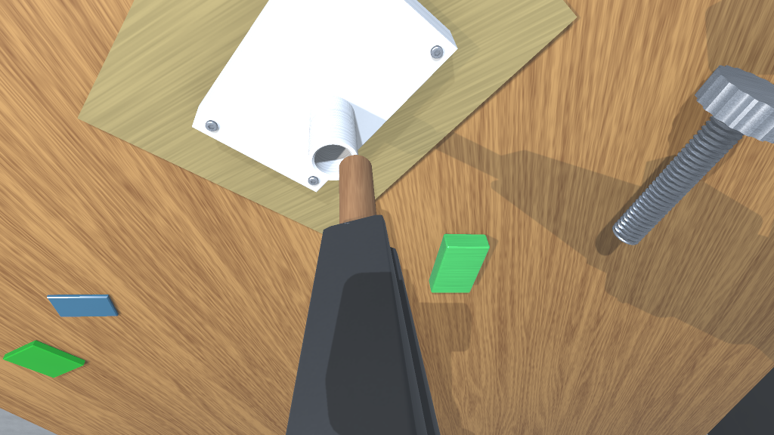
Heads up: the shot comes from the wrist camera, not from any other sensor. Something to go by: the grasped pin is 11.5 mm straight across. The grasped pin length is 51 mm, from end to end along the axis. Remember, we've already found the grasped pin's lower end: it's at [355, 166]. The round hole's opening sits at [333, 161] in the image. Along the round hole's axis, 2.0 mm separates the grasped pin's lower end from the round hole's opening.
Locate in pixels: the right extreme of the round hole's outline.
[352, 160]

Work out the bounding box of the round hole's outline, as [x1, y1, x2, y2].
[314, 146, 352, 176]

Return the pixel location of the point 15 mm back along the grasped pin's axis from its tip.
[356, 194]

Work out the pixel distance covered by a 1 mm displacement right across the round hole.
2.9

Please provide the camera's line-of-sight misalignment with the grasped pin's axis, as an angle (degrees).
37

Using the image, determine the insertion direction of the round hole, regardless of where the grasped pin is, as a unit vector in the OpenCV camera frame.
[-0.10, -0.72, 0.69]

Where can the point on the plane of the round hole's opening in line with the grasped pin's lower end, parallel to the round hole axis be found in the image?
[355, 162]

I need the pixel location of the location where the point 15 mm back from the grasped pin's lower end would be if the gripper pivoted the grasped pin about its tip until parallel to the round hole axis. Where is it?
[357, 195]

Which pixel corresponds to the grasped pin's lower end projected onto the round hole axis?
[333, 165]

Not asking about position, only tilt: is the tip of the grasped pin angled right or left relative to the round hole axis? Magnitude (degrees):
1° right

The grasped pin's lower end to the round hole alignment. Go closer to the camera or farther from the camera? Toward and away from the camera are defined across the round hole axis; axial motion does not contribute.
closer

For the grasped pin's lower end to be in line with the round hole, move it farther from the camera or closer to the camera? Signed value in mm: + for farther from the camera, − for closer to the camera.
-1

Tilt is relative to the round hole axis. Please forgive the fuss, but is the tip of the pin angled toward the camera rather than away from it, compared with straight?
No

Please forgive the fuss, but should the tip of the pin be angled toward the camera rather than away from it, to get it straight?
Yes
